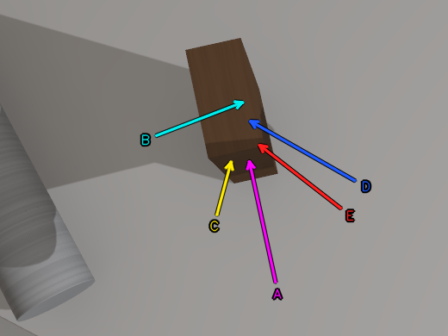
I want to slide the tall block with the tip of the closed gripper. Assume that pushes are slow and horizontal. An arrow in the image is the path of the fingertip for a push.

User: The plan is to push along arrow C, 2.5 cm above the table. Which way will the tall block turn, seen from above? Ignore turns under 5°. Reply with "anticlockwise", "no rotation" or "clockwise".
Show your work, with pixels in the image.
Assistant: The push goes from [216, 214] to [231, 162].
In the image, it goes mostly up.
The center of mass is at [237, 119]. Projected to the push's height, it's at [240, 125].
The push's line passes through the center of mass.
Pushing up, through the center of mass, slides it with almost no turn.
Answer: no rotation
